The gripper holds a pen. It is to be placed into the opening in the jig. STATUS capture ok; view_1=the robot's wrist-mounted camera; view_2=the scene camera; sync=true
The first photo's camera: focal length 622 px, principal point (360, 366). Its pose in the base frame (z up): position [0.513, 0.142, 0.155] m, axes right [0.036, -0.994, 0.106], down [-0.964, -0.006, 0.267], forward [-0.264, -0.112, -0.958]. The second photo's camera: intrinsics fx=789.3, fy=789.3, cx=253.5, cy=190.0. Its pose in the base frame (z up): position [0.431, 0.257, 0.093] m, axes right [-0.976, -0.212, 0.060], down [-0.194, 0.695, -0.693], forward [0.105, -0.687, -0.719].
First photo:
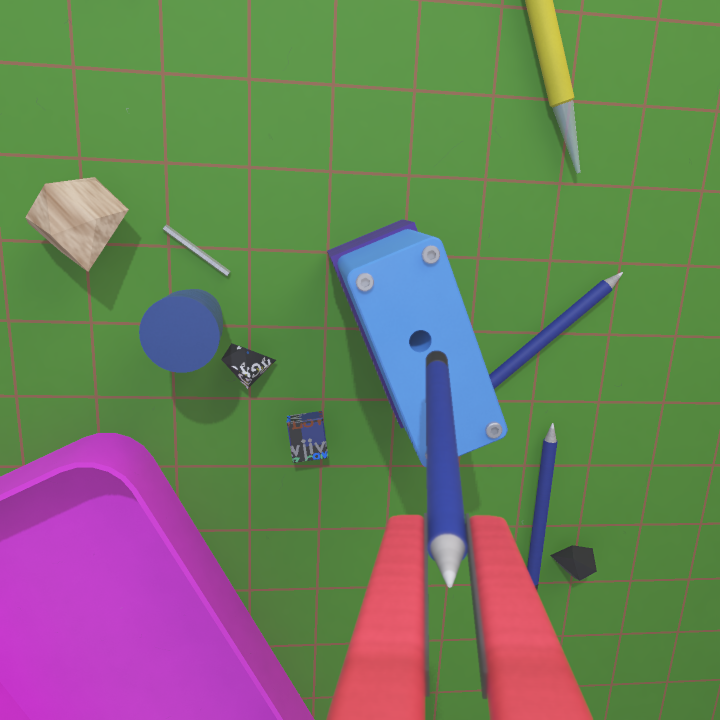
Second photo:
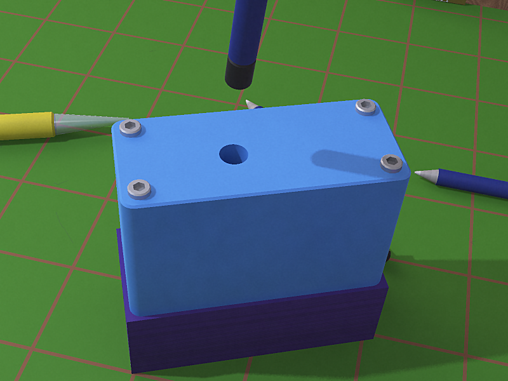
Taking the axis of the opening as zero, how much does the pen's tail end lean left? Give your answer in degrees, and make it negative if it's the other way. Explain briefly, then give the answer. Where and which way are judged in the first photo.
Leading end at (436, 359)
50 mm back along its center line: (440, 430)
If it were straight, that would be at (481, 411)
The difference has a component of 38.6 px left
At about 3.92 px/mm, that's 38.6 / 3.92 = 9.8 mm
Its tail end leans asin(9.8 / 50) = 11° that way, so its leading end points right
So: 11

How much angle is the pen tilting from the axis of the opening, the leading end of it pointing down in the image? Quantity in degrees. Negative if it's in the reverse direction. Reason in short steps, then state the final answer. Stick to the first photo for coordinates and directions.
Leading end at (436, 359)
50 mm back along its center line: (440, 430)
If it were straight, that would be at (481, 411)
The difference has a component of 19.2 px down in the image
At about 3.77 px/mm, that's 19.2 / 3.77 = 5.1 mm
Its tail end leans asin(5.1 / 50) = 6° that way, so its leading end points up in the image
So: -6
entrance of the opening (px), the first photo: (420, 341)
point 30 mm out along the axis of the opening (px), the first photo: (438, 362)
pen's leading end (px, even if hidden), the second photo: (238, 81)
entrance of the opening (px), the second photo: (233, 154)
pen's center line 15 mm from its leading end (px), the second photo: (244, 42)
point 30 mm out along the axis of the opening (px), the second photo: (238, 70)
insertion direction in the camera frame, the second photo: [-0.06, 0.69, 0.72]
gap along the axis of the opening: 26.5 mm
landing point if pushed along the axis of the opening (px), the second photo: (233, 154)
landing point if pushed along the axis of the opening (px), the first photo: (420, 341)

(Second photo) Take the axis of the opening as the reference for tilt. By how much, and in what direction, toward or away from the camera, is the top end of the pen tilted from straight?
12° toward the camera

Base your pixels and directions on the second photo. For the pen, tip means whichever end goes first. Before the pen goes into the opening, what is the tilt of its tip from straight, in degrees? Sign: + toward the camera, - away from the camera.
-12°

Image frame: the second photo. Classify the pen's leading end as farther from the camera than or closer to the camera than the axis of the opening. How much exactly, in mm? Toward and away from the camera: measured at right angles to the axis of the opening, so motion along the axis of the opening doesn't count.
0.0 mm
